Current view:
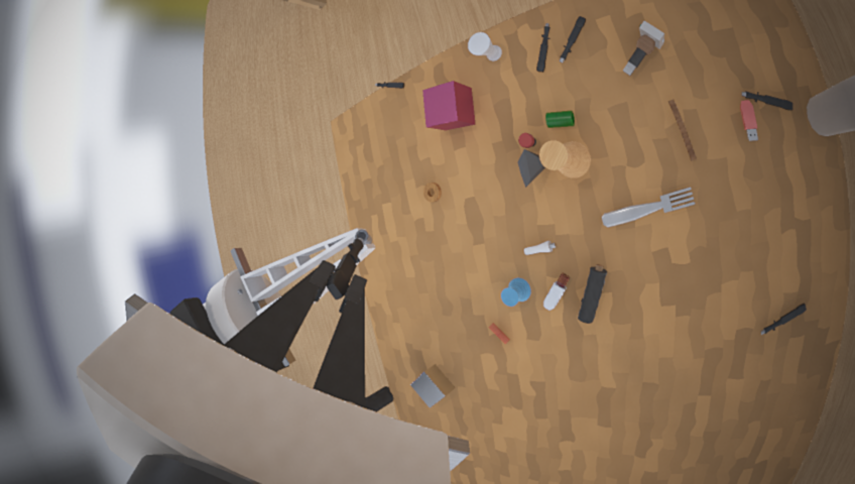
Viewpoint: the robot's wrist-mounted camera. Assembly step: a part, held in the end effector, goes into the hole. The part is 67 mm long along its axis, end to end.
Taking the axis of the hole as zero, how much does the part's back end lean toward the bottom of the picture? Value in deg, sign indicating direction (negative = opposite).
+27
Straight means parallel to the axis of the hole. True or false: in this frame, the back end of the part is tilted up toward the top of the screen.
False
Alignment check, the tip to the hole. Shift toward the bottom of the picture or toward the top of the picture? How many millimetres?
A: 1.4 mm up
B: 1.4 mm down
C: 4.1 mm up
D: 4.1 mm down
C
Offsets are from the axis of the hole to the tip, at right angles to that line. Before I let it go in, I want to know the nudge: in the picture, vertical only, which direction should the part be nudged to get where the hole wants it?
Up
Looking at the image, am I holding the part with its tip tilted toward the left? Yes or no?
No
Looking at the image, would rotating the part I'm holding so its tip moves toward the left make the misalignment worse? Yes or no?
No
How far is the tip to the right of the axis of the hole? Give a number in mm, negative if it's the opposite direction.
-0.5
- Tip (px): (359, 241)
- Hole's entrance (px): (361, 236)
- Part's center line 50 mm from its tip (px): (342, 275)
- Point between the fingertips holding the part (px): (342, 275)
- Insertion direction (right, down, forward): [-0.05, 0.11, 0.99]
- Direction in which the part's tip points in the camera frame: [-0.01, -0.35, 0.94]
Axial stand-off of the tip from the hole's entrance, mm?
Hard to tell from nearly end-on: roughly 0 to 7 mm. A side view would settle it.
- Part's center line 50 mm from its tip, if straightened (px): (344, 229)
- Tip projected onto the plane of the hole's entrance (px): (360, 242)
